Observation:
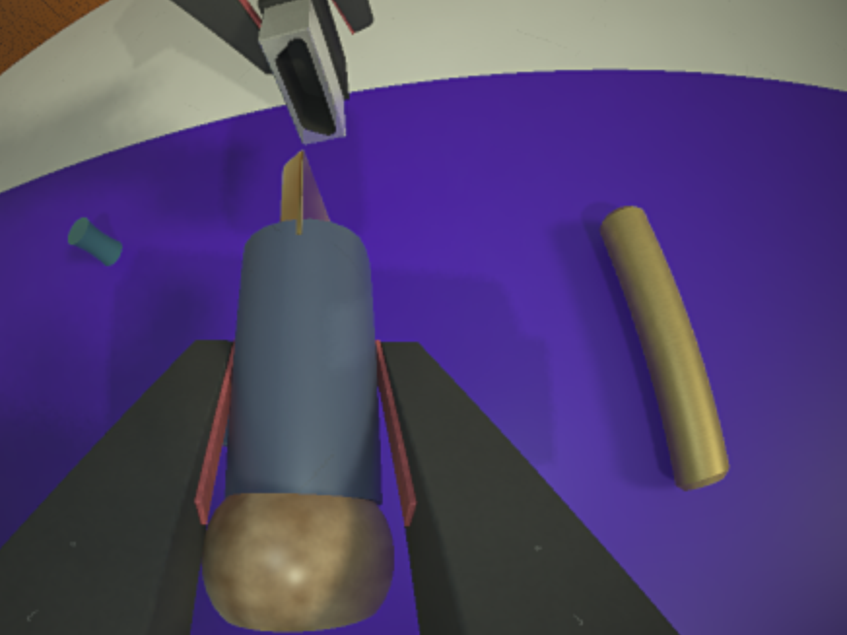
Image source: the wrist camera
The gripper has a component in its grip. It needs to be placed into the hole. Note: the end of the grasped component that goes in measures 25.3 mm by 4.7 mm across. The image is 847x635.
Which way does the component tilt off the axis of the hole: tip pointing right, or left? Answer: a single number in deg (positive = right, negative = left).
0
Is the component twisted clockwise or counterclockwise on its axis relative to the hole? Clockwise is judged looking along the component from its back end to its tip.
clockwise
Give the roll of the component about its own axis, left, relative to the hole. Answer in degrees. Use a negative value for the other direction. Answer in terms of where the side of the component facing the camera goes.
-2
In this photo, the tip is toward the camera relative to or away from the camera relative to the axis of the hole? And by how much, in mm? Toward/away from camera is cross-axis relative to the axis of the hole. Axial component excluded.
away, 5.1 mm
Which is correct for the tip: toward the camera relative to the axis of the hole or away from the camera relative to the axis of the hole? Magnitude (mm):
away, 5.1 mm
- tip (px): (309, 196)
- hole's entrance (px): (305, 92)
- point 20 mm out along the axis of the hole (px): (304, 149)
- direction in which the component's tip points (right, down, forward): [0.00, -0.88, 0.48]
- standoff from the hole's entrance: 27.9 mm
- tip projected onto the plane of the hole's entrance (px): (310, 109)
